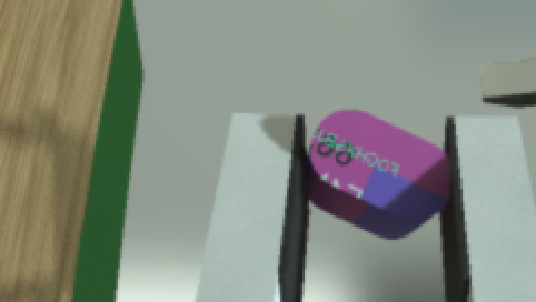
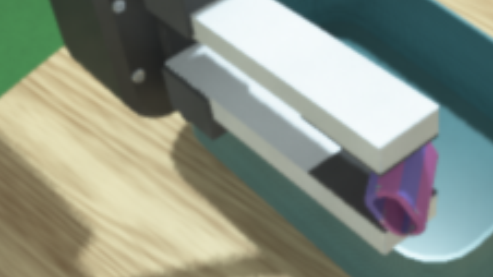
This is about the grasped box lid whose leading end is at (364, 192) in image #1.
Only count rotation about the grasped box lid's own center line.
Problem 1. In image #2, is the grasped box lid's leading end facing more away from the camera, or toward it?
Toward
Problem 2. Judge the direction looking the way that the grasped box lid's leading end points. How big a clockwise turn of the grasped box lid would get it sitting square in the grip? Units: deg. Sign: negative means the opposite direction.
-24
